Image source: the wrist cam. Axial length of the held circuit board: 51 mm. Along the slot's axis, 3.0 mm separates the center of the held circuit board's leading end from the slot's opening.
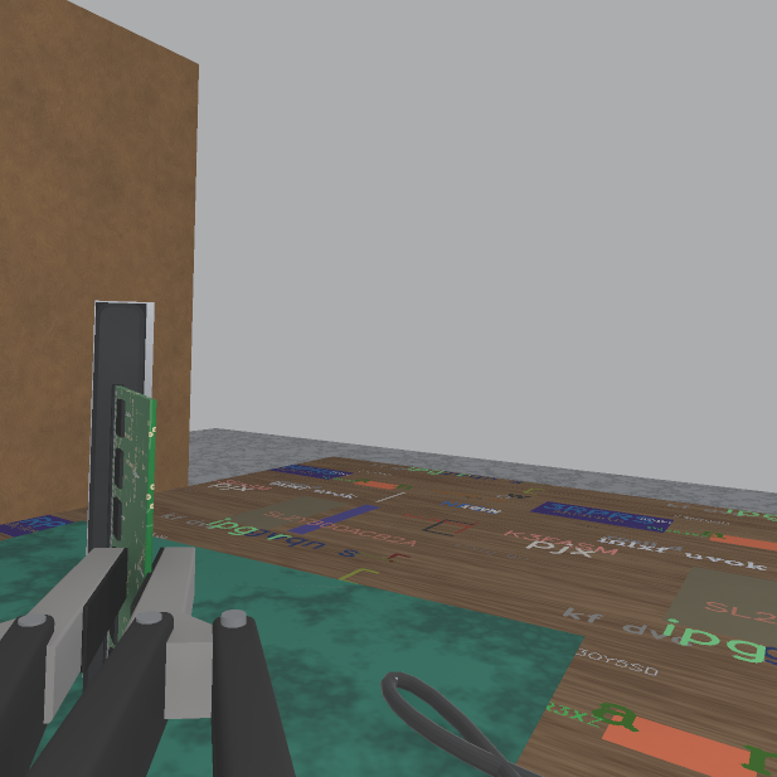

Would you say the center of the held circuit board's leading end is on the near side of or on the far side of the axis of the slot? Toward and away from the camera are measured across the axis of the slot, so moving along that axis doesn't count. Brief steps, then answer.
Leading end at (112, 545), slot at (112, 545)
Gap along the axis ≈ 3.0 mm
Pushed straight in, it lands at (113, 542)
Its miss has a component of 2.5 px to the near side
Scale that way ≈ 3.39 px/mm
Offset = 2.5 / 3.39 = 0.7 mm
Final answer: Near side

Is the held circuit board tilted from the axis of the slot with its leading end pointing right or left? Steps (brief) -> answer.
Leading end at (112, 545)
30 mm back along its center line: (130, 578)
If it were straight, that would be at (107, 579)
The difference has a component of 23.2 px right
At about 4.02 px/mm, that's 23.2 / 4.02 = 5.8 mm
Its rear end leans asin(5.8 / 30) = 11° that way, so its leading end points left
Final answer: Left
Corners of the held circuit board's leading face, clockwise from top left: (115, 393), (120, 393), (110, 700), (104, 701)
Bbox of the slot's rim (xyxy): [101, 386, 124, 709]
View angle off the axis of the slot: 16 degrees
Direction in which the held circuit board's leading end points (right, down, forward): [-0.44, 0.03, 0.90]
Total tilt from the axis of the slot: 11 degrees
